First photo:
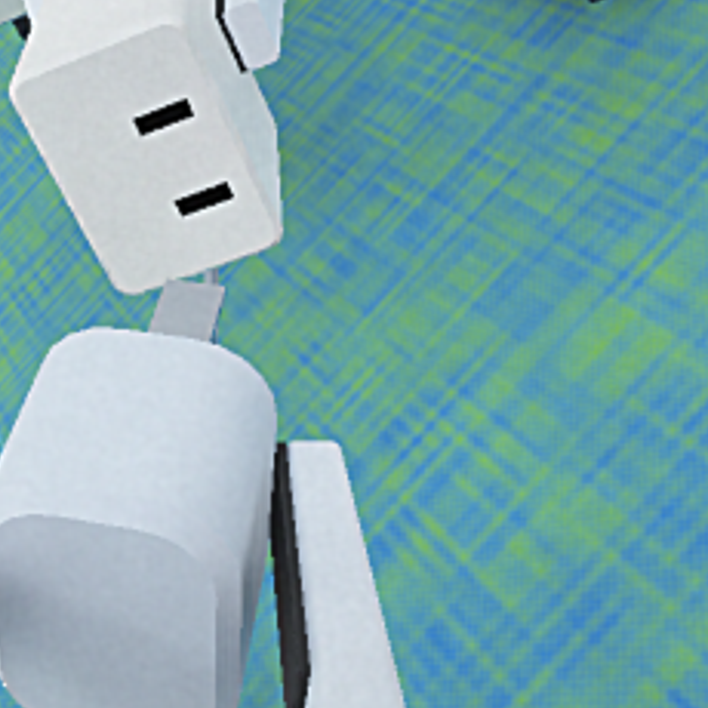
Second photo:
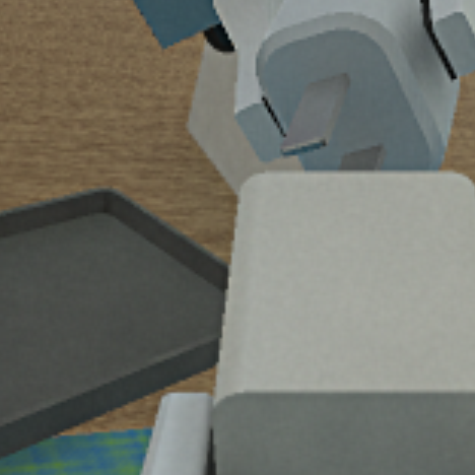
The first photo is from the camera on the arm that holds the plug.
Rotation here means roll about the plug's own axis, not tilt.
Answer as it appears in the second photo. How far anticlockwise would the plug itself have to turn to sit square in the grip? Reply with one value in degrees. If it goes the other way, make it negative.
3
